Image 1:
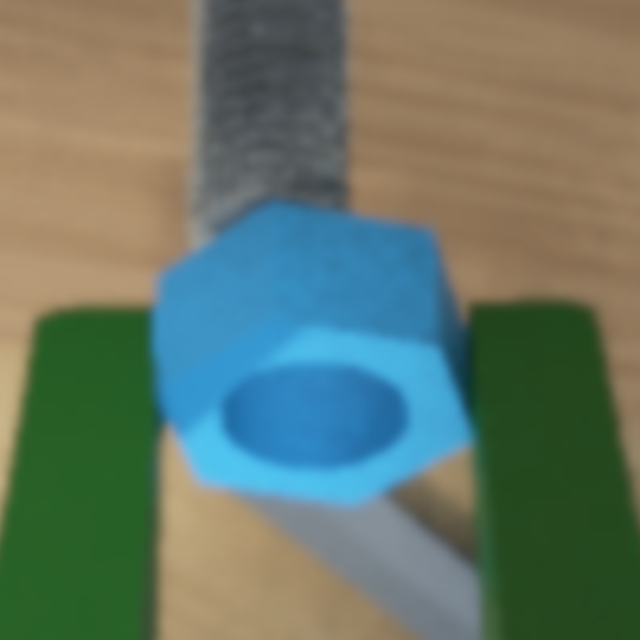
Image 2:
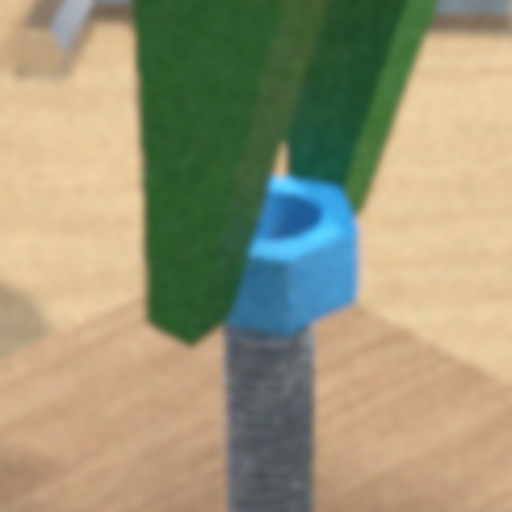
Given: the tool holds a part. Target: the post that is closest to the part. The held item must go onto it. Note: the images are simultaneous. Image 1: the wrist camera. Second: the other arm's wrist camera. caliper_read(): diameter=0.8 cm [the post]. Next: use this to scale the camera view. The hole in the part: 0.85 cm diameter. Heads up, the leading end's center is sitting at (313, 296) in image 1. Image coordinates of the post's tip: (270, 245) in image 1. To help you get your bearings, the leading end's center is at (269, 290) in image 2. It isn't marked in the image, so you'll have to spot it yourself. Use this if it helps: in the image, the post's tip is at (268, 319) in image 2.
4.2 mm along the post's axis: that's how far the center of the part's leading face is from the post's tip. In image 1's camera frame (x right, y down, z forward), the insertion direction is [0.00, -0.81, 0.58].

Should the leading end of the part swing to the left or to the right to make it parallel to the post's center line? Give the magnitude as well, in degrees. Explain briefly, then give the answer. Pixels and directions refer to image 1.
Leading end at (313, 296)
10 mm back along its center line: (315, 477)
If it were straight, that would be at (315, 477)
The difference has a component of 0.0 px to the right
At about 22.86 px/mm, that's 0.0 / 22.86 = 0.0 mm
Its back end leans asin(0.0 / 10) = 0° that way
=> 0°
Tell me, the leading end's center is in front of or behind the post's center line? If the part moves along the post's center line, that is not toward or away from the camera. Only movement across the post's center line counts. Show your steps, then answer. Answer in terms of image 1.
Image 1: leading end at (313, 296), post at (270, 245)
Image 2: leading end at (269, 290), post at (268, 319)
Let g be the gap along the axis, d the offset away from image 1's camera, and s the offset to the right in image 1
s ≈ 2.0 mm
In image 1 it looks 2.3 mm out along the axis: 0.78 g + 0.63 d - 0.01 s = 2.3
In image 2 it looks 0.1 mm across the axis (right is positive): -0.83 d - 0.56 s = 0.1
Solving: g = 4.2 mm, d = -1.5 mm
=> In front
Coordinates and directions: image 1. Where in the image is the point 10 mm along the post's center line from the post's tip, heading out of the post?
(270, 418)
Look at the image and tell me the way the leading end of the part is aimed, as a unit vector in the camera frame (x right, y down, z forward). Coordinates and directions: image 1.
[0.00, -0.81, 0.58]
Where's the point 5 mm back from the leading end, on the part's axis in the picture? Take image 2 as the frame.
(269, 236)
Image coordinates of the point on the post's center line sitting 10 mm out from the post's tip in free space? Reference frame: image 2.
(267, 212)
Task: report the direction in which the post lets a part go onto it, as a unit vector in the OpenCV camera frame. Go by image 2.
[0.06, 0.79, 0.61]
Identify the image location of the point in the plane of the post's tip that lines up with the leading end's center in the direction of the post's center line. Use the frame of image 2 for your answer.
(270, 335)
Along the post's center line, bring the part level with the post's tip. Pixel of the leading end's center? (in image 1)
(312, 225)
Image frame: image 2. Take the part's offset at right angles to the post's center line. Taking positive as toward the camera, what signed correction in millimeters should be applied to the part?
-2.5 mm
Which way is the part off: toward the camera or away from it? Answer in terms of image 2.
Toward the camera, 2.5 mm.
